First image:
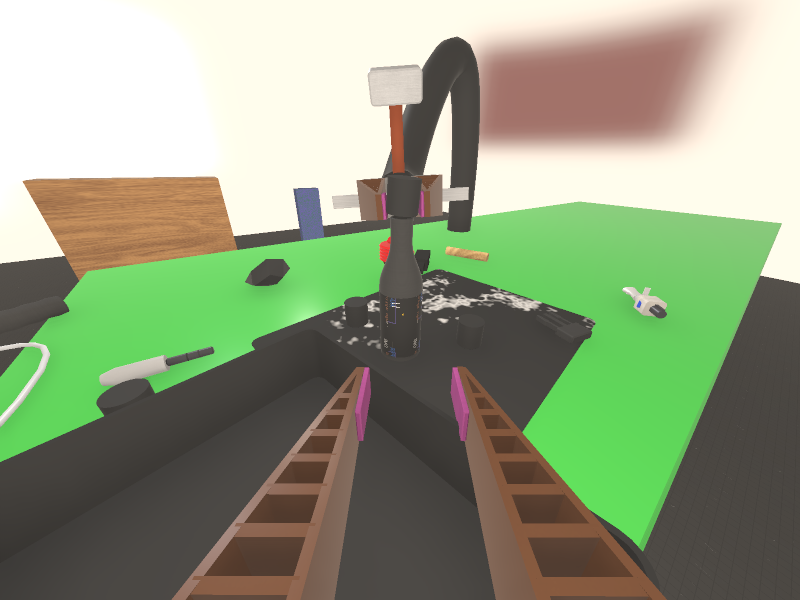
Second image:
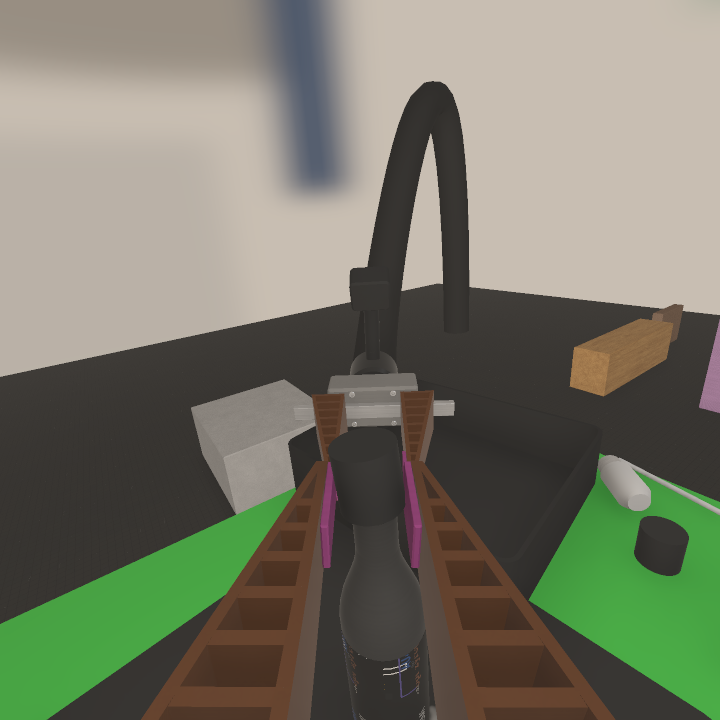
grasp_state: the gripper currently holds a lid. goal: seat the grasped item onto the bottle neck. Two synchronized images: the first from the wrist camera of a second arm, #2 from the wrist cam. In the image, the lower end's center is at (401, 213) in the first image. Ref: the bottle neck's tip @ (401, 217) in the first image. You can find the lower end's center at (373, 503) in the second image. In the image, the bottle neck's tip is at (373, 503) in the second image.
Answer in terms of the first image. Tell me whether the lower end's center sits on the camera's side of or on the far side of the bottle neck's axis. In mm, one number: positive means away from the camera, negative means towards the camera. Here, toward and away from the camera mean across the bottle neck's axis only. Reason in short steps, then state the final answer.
The first image: lower end at (401, 213), bottle neck at (401, 217)
The second image: lower end at (373, 503), bottle neck at (373, 503)
Let g be the gap along the axis, d the offset away from the first image's camera, and s the offset to the right in the first image
s ≈ 0.0 mm
In the first image it looks 2.7 mm out along the axis: 0.98 g + 0.17 d = 2.7
In the second image it looks 0.0 mm out along the axis: 0.76 g - 0.64 d + 0.04 s = 0.0
Solving: g = 2.3 mm, d = 2.7 mm
Answer: +2.7
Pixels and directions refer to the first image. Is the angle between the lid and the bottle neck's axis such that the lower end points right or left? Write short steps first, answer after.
Lower end at (401, 213)
20 mm back along its center line: (404, 181)
If it were straight, that would be at (402, 181)
The difference has a component of 2.5 px right
At about 1.53 px/mm, that's 2.5 / 1.53 = 1.6 mm
Its top leans asin(1.6 / 20) = 5° that way, so its lower end points left
Answer: Left
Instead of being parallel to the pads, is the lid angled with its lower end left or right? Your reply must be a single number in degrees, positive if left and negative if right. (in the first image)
+9
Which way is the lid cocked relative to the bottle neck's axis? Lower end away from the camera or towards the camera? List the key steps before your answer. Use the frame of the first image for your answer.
If it were straight, the lid would be seen about 81° from end-on
It's seen about 77° from end-on
Its top leans 81 - 77 = 4° towards the camera, so its lower end points away from the camera
Answer: Away
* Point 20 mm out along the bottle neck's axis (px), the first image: (402, 185)
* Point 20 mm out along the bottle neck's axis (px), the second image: (369, 454)
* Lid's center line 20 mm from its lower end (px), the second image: (363, 451)
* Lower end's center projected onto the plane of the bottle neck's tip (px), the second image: (373, 509)
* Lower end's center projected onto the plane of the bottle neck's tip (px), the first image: (401, 216)
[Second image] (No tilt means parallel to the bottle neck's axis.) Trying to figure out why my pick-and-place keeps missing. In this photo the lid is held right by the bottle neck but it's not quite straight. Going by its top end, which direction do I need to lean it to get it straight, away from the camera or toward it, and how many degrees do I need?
Toward the camera, 4°
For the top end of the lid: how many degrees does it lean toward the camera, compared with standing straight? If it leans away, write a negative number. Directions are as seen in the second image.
-4°
